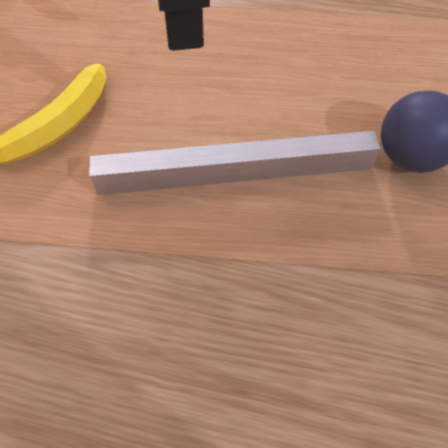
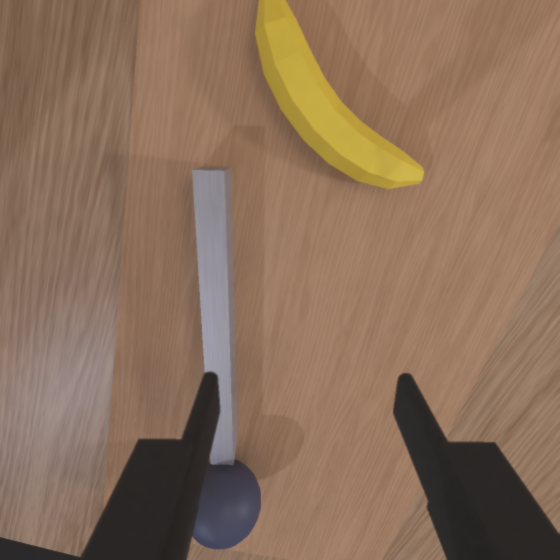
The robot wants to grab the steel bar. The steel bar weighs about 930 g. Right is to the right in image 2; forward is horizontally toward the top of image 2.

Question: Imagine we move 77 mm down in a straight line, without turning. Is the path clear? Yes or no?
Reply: Yes
